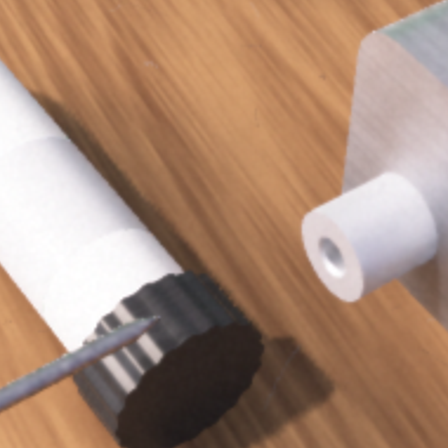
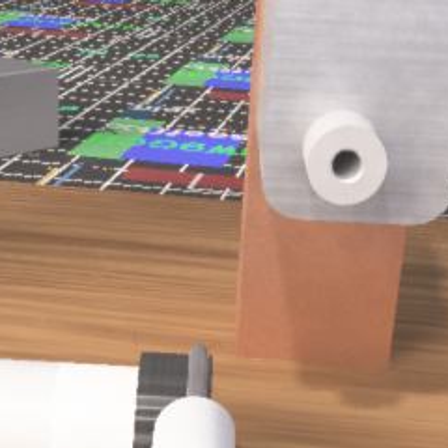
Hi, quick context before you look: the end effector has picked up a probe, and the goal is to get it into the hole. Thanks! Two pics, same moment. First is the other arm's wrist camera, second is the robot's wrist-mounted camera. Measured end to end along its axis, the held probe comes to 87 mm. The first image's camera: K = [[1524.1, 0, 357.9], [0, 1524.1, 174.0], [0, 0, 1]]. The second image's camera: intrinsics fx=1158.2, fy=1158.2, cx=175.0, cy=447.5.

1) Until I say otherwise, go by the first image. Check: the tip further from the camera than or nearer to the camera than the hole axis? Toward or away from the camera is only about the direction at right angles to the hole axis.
further
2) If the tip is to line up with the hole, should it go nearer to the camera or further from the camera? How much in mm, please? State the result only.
34 mm nearer
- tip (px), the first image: (159, 316)
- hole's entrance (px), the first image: (331, 256)
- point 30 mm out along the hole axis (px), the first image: (129, 364)
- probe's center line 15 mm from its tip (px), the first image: (68, 365)
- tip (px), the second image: (199, 342)
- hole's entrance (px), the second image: (346, 165)
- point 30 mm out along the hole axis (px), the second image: (366, 217)
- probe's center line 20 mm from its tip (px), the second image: (197, 394)
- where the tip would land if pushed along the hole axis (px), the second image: (201, 317)
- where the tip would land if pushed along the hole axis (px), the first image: (228, 281)
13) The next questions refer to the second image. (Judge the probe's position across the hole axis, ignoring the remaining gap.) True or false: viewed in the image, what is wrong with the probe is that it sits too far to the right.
False
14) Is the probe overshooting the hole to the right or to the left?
left
